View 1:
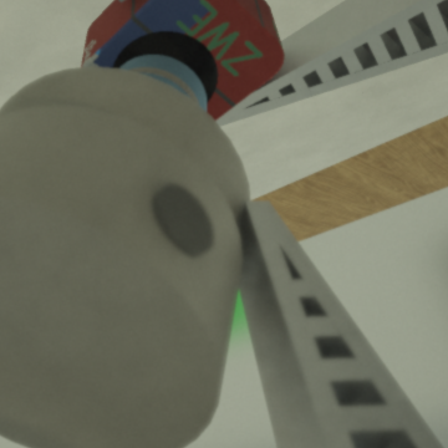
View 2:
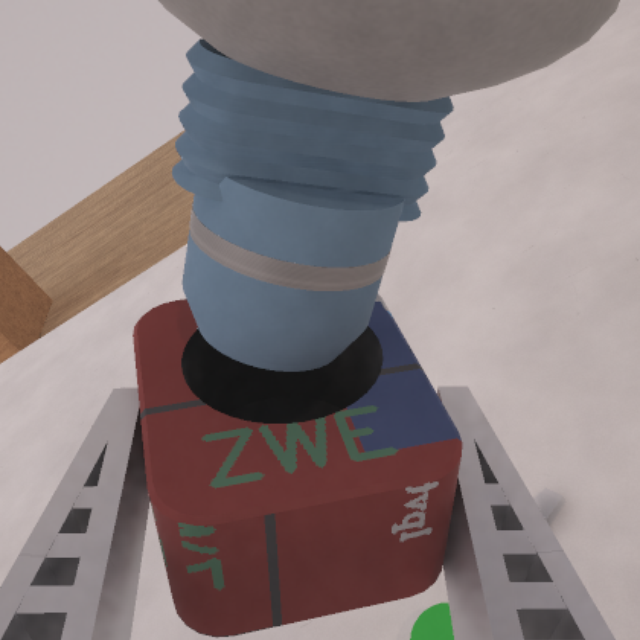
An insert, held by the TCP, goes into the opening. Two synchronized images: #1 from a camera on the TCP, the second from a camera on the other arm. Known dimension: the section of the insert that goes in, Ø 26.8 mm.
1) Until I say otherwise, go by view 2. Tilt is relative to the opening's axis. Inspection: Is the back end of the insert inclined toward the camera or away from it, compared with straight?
The back end is inclined 6° away from the camera.
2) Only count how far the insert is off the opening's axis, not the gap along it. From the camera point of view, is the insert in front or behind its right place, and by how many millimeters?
Behind, 2.0 mm
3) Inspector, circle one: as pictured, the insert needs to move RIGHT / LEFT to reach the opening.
Right
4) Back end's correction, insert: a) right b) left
b
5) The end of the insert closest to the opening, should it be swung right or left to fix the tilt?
It should be swung right.
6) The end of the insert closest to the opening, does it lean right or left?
It leans left.
